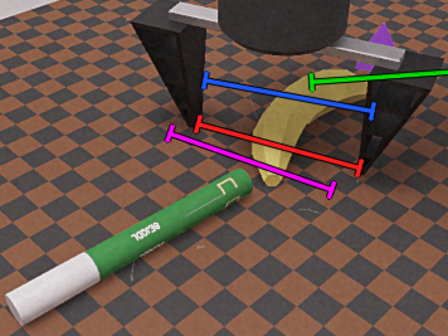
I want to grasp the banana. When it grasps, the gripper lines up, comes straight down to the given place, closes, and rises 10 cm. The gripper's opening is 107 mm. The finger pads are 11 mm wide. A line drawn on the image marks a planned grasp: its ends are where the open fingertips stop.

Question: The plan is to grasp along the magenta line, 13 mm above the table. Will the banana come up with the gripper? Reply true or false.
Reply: false
